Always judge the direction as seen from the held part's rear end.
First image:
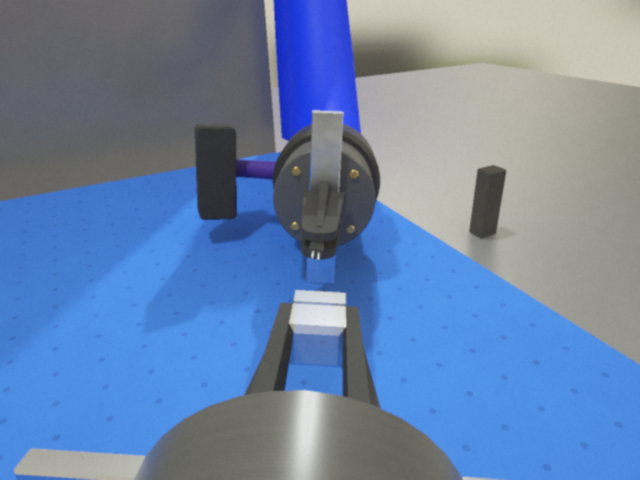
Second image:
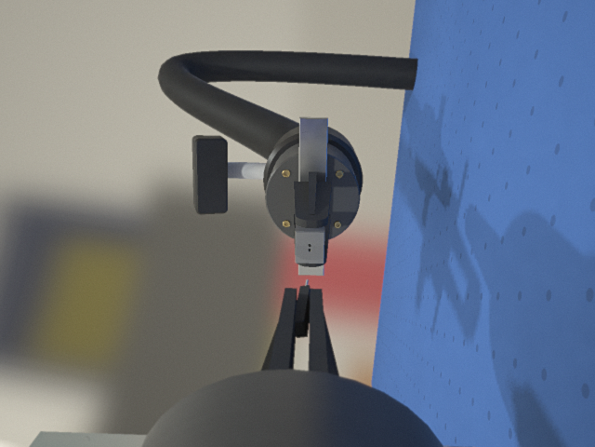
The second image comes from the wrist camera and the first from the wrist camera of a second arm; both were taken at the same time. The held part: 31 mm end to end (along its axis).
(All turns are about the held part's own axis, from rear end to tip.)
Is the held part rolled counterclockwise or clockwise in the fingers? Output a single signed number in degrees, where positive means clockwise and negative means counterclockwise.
-12
